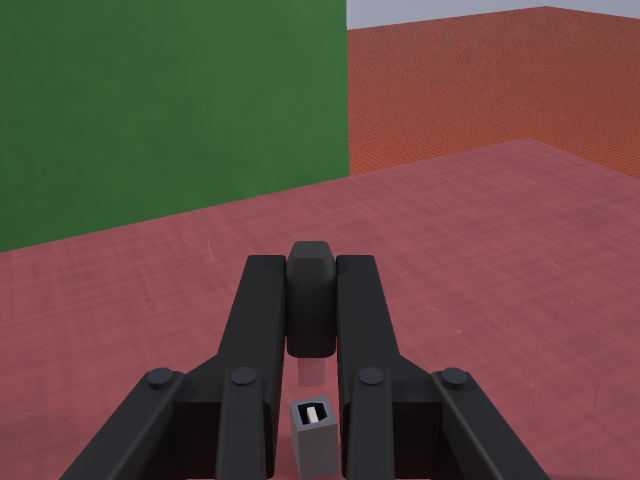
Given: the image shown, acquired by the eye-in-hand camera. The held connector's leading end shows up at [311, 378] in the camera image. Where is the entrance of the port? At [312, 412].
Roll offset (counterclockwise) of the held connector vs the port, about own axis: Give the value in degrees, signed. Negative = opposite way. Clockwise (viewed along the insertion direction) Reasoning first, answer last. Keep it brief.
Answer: Across its tip, its midline runs from [298, 378] to [324, 378]
Matched to the port, that would run from [298, 380] to [324, 376]
So it's rolled about 14° clockwise
Final answer: -14
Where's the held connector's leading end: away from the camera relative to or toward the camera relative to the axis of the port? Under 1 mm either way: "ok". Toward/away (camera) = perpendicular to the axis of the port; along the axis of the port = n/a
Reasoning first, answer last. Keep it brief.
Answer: Tip at [311, 378], port at [312, 412]
Gap along the axis ≈ 16.6 mm
Pushed straight in, it lands at [314, 422]
Its miss has a component of 10.2 px toward the camera
Scale that way ≈ 2.46 px/mm
Offset = 10.2 / 2.46 = 4.1 mm
Final answer: toward
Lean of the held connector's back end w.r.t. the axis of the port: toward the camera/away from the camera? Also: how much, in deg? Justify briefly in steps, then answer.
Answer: If it were straight, the held connector would be seen about 49° from end-on
It's seen about 50° from end-on
Its back end leans 50 - 49 = 1° away from the camera, so its tip points toward the camera
Final answer: 1° away
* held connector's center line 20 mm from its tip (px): [311, 318]
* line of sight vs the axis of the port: 46°
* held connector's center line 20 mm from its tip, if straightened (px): [308, 318]
